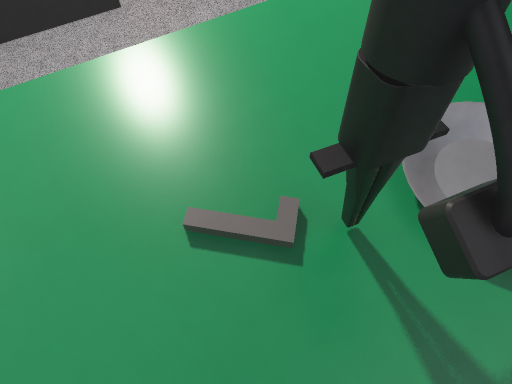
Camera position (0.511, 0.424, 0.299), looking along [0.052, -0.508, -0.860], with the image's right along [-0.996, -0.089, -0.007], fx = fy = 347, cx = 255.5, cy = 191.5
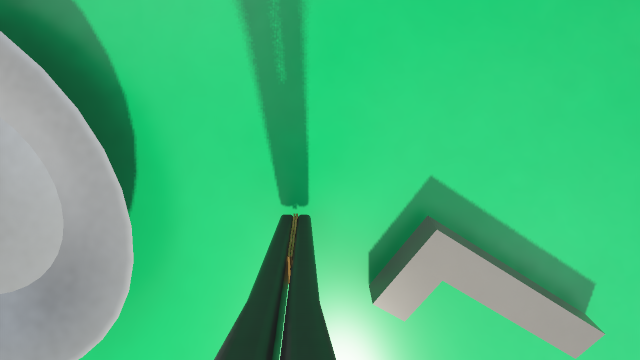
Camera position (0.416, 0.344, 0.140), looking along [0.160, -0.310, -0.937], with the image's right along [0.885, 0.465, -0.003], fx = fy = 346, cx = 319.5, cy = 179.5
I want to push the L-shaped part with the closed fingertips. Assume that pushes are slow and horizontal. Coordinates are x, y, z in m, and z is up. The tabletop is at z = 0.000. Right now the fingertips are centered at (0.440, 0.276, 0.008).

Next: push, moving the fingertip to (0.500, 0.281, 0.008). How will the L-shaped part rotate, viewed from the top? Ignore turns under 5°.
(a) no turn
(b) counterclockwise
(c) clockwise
a
